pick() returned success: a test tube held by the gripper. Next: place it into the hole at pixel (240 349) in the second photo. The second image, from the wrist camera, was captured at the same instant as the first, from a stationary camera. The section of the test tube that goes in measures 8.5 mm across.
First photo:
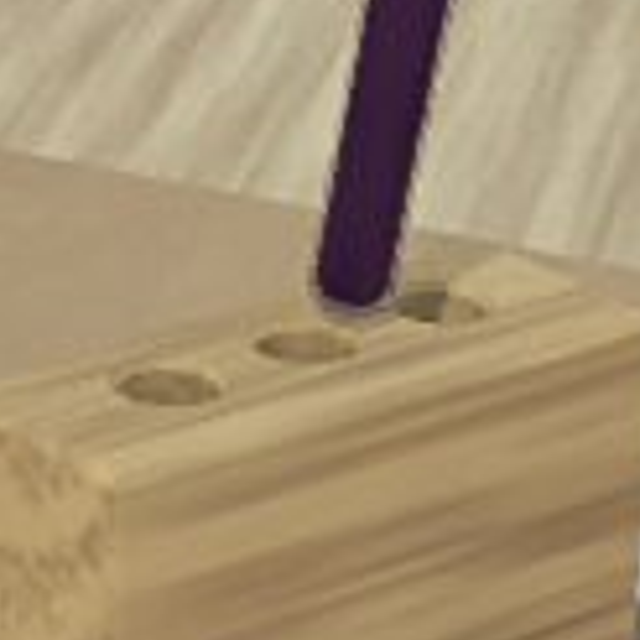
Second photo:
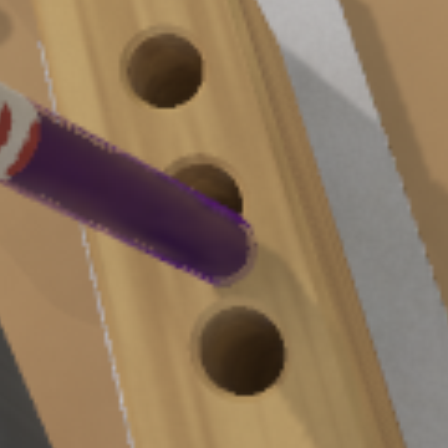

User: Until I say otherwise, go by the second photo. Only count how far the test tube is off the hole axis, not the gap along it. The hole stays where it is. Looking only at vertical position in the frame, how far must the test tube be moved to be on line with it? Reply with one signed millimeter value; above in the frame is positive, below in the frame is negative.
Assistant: -10 mm
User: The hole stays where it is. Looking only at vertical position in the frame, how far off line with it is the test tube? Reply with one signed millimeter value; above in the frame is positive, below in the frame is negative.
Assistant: +10 mm
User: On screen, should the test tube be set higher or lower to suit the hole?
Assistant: lower
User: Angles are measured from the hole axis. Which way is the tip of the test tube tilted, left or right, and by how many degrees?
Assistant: Right, 14 degrees
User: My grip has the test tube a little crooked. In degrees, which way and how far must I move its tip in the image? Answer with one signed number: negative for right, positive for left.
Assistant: 14°
